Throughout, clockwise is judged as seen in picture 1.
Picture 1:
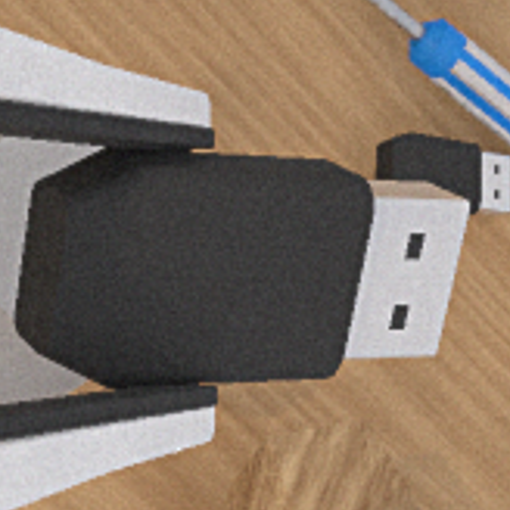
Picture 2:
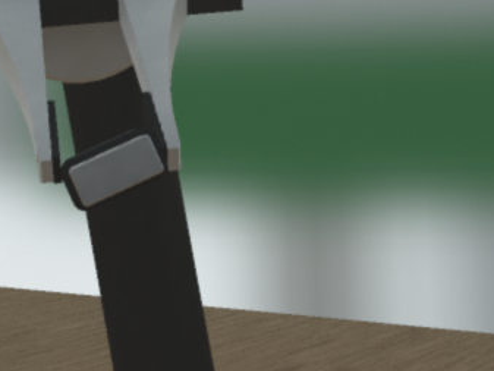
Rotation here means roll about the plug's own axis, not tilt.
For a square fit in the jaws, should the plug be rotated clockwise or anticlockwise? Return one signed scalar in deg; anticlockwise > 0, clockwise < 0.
19

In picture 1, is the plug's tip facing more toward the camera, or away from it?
Away
